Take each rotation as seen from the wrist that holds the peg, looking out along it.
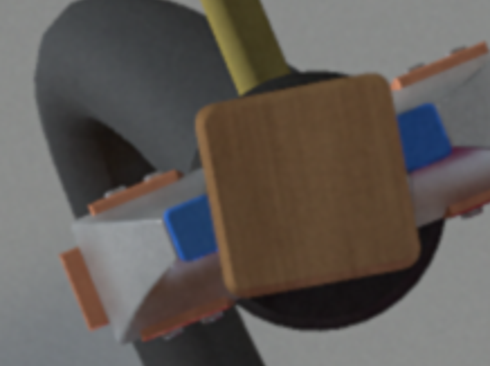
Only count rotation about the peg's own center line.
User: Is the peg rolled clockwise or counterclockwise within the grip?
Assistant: counterclockwise
